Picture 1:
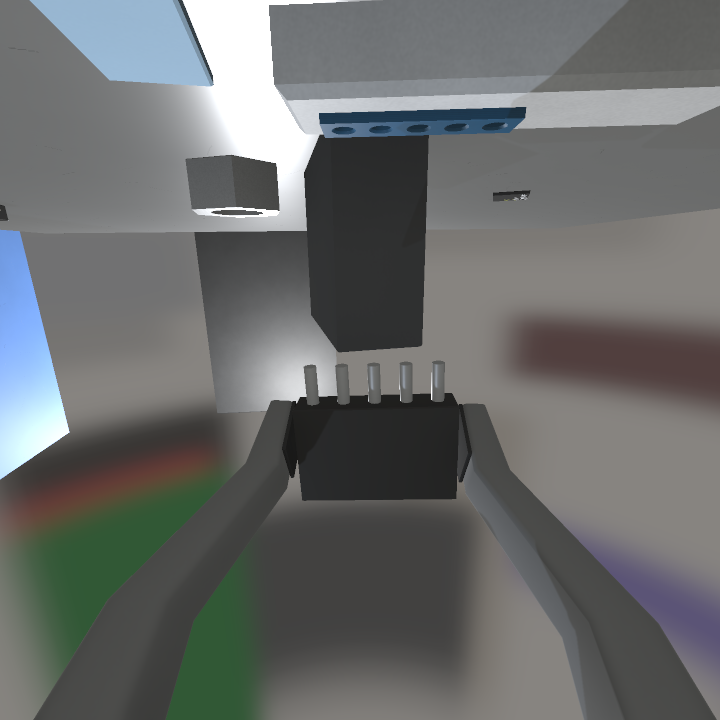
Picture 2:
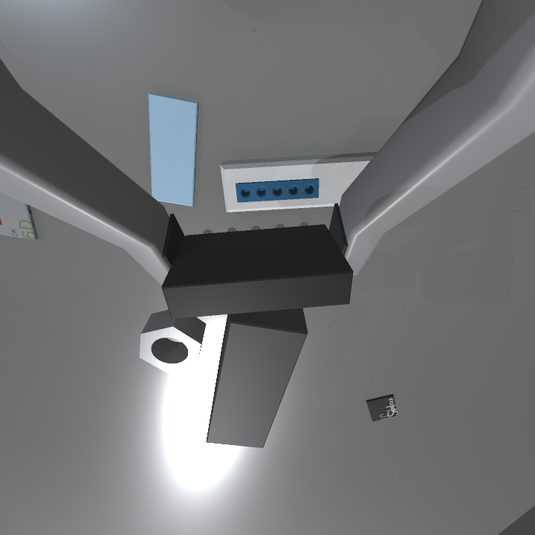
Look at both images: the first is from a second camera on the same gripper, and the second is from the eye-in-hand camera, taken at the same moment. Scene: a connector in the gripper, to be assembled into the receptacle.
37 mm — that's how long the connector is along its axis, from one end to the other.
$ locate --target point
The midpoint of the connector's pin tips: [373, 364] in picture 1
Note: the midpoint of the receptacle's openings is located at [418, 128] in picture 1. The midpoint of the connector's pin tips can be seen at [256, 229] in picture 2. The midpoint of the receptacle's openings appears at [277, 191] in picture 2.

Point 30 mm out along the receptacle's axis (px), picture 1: [415, 273]
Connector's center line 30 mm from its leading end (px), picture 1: [377, 469]
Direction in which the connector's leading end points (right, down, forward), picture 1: [-0.05, -0.96, -0.29]
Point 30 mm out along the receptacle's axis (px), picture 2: [281, 210]
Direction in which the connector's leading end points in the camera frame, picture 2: [-0.05, -0.52, 0.85]
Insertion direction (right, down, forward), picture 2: [-0.02, -0.50, 0.87]
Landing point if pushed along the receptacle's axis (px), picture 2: [257, 189]
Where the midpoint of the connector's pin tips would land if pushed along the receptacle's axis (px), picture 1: [372, 128]
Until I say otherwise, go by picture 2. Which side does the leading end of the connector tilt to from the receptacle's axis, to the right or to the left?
Left
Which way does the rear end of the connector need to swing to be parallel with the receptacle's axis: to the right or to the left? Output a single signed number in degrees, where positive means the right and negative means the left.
-2
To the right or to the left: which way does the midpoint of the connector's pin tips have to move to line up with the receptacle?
Right
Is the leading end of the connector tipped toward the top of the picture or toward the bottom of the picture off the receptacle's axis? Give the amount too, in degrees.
Up, 1°
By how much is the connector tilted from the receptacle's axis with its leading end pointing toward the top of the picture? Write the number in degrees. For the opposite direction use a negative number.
1
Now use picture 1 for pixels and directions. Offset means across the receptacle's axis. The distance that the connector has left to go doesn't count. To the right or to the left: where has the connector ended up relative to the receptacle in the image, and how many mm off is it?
To the left, 9.8 mm
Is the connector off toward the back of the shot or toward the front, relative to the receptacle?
Toward the front
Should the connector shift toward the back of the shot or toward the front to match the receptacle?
Toward the back
